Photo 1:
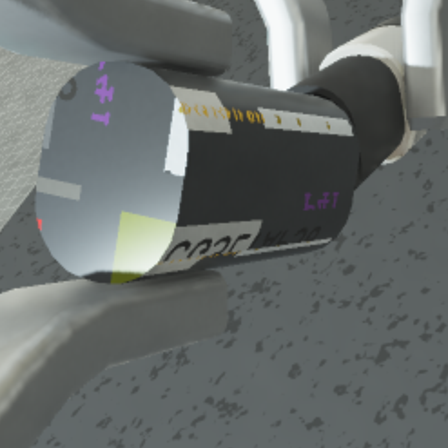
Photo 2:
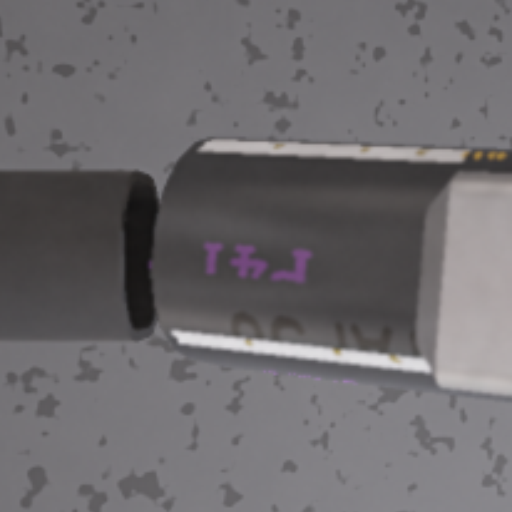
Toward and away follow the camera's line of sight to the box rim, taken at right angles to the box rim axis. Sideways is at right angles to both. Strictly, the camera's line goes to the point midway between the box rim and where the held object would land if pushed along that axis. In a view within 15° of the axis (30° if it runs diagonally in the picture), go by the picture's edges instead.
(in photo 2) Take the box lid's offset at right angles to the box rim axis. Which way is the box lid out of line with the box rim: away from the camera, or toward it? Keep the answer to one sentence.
It is out of line away from the camera.

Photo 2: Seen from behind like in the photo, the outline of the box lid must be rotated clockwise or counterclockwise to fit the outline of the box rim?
counterclockwise

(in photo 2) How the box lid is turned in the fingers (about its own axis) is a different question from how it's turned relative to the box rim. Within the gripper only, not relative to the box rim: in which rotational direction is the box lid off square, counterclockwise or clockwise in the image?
Clockwise

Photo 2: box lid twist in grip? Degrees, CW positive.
+9°

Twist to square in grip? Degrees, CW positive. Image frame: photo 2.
-9°

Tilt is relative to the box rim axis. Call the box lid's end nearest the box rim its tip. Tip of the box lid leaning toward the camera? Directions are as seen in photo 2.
No

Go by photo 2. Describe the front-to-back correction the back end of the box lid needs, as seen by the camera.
Leaning away from the camera

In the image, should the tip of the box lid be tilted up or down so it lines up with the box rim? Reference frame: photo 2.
down

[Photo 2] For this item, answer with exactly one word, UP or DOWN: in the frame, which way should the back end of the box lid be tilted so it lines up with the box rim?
UP

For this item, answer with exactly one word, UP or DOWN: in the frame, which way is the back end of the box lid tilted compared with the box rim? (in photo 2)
DOWN
